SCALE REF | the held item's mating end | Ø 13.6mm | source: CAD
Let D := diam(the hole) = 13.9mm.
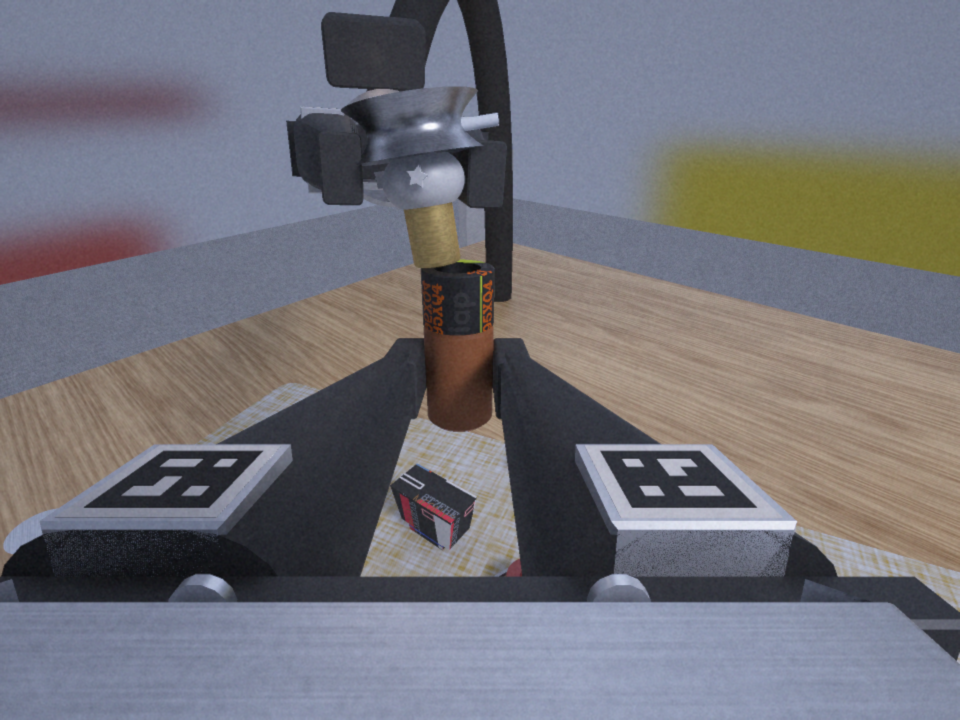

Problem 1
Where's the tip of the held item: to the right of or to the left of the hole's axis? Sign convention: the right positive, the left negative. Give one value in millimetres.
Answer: -5.7
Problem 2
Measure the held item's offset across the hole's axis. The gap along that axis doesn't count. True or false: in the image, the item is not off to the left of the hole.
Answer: False
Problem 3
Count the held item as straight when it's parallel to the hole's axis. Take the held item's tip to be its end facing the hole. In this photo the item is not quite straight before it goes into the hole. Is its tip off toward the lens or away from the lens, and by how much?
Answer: Toward the lens, 2.9°
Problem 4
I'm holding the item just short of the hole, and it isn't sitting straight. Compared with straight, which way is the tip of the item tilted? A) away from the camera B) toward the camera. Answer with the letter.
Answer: B
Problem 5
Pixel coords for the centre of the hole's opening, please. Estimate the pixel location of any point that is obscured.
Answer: (457, 267)
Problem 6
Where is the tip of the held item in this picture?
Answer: (437, 262)
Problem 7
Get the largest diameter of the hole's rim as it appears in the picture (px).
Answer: 47 px
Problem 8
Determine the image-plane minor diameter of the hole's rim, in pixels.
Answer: 11 px
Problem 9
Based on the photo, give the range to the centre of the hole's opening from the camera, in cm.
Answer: 14.0 cm
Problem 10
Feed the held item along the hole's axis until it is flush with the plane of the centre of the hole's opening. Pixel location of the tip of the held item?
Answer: (437, 268)
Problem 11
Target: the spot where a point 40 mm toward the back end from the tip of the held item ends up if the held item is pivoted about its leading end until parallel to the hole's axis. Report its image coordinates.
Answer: (432, 105)
